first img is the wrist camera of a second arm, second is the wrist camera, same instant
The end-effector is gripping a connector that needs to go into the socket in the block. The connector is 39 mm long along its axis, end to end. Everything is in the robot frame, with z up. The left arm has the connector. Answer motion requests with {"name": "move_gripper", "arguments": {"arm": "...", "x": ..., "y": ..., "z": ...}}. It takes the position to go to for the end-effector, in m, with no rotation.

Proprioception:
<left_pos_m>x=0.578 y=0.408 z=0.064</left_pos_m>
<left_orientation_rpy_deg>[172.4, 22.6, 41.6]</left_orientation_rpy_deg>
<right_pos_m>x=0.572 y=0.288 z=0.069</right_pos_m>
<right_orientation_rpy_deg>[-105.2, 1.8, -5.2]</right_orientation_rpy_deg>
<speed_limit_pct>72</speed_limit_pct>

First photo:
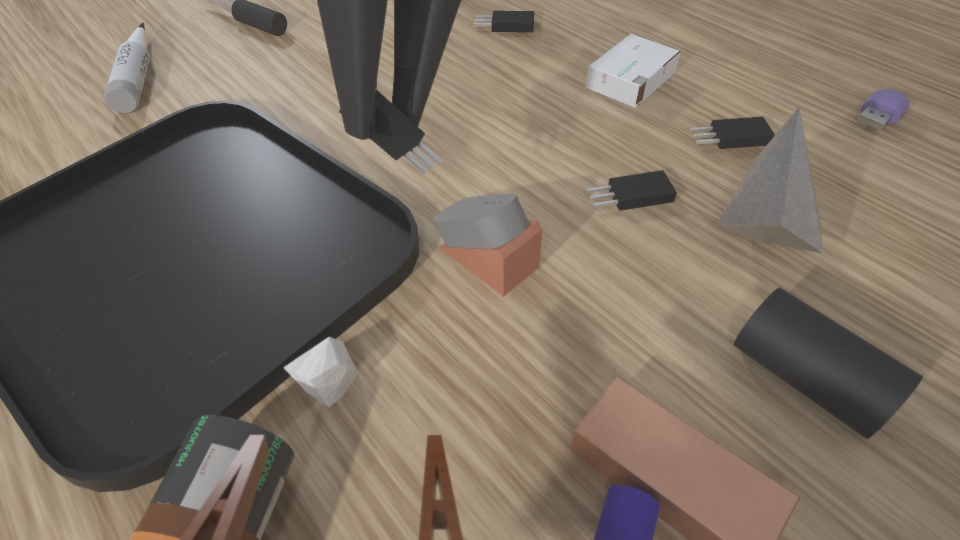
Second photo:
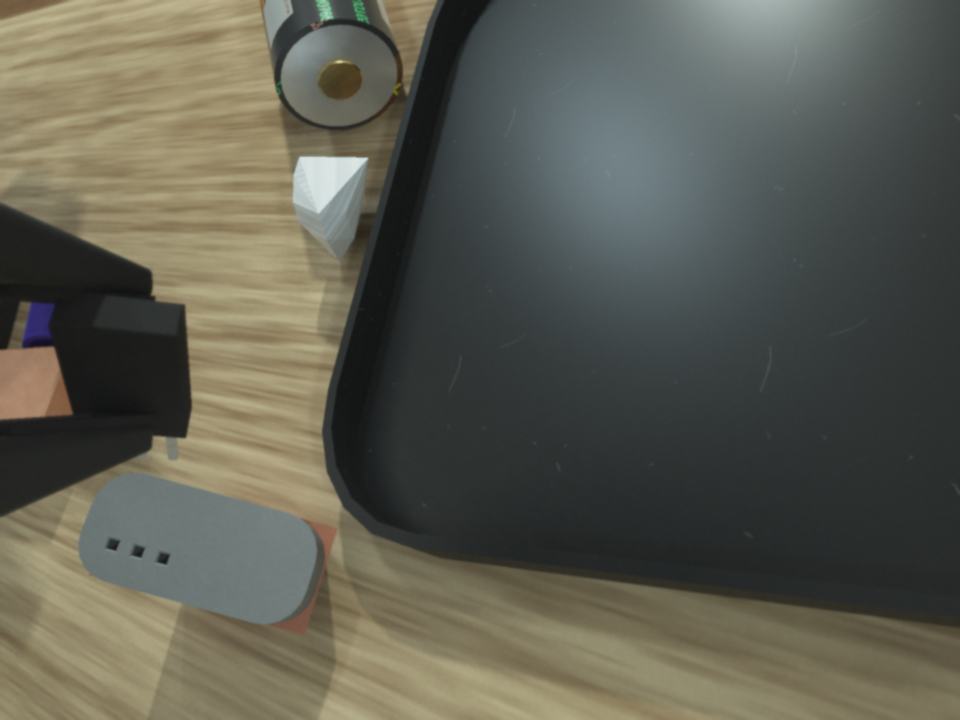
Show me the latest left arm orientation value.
[172.4, 22.6, 41.6]
